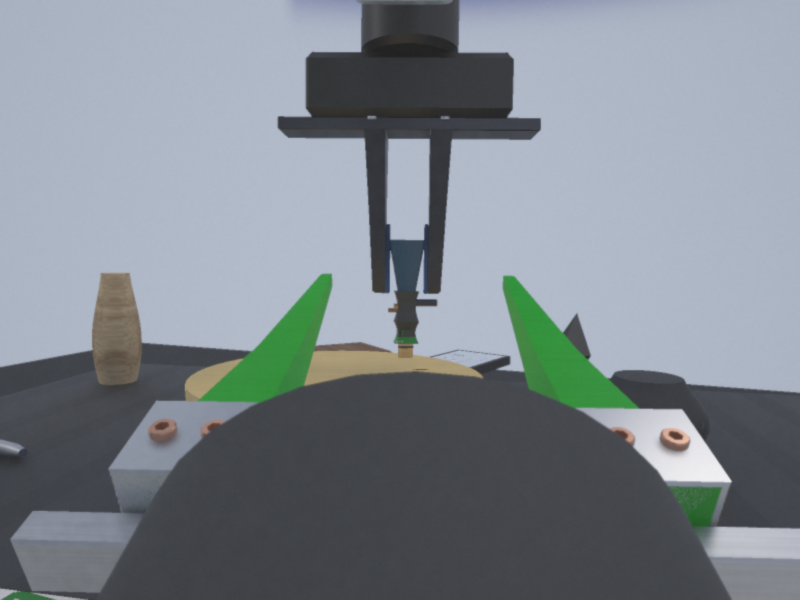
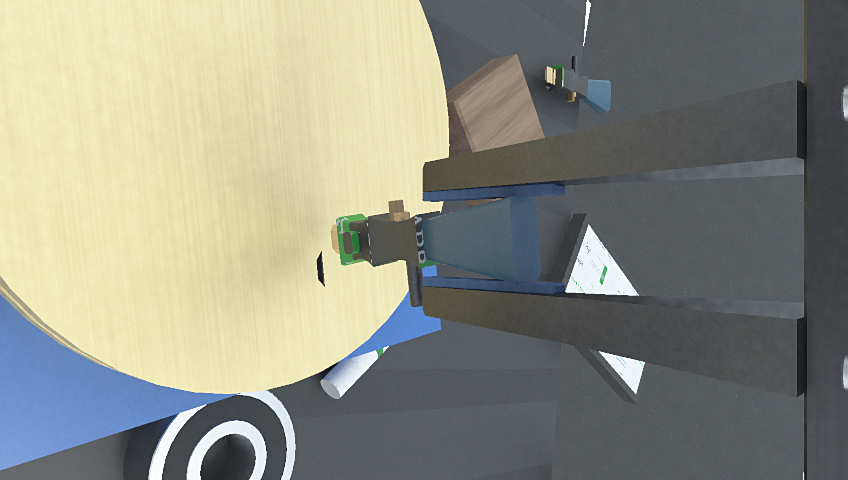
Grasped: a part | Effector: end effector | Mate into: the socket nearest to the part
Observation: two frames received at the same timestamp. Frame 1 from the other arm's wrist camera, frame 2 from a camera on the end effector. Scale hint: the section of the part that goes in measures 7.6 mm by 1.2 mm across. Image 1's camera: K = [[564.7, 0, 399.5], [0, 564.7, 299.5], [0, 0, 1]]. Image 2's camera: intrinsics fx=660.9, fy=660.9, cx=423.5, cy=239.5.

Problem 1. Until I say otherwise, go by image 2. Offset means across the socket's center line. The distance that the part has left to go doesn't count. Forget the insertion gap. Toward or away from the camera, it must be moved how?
Away from the camera
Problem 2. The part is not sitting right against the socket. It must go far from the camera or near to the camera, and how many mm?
Far from the camera, by 0.7 mm.
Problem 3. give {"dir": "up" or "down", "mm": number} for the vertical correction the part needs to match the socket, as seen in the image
{"dir": "down", "mm": 7.8}
